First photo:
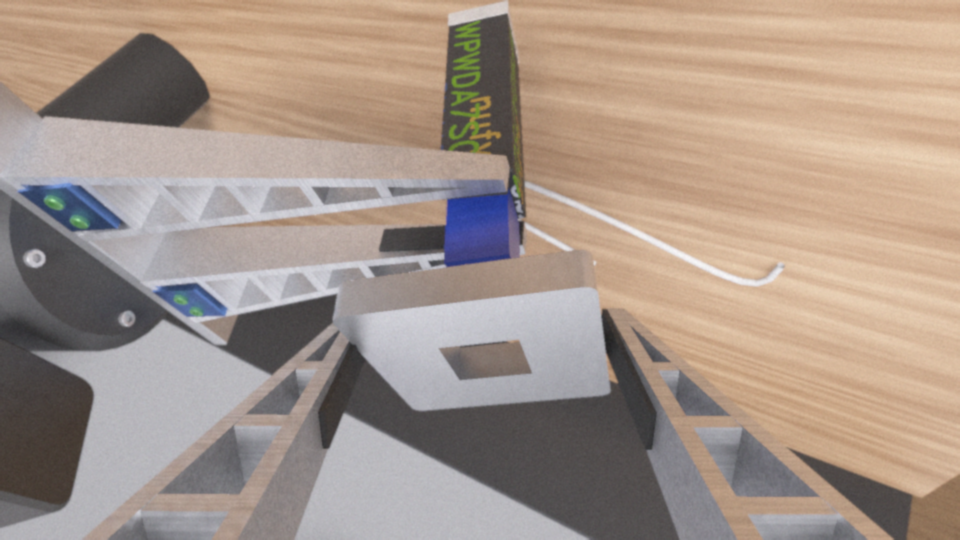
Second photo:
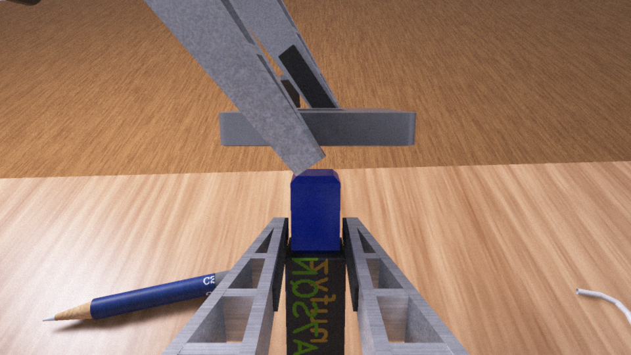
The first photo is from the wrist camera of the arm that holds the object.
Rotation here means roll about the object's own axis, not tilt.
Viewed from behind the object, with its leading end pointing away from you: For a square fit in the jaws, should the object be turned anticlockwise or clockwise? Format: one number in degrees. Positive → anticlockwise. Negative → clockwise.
-13

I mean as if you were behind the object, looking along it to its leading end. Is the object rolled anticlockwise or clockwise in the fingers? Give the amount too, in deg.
Anticlockwise, 13°
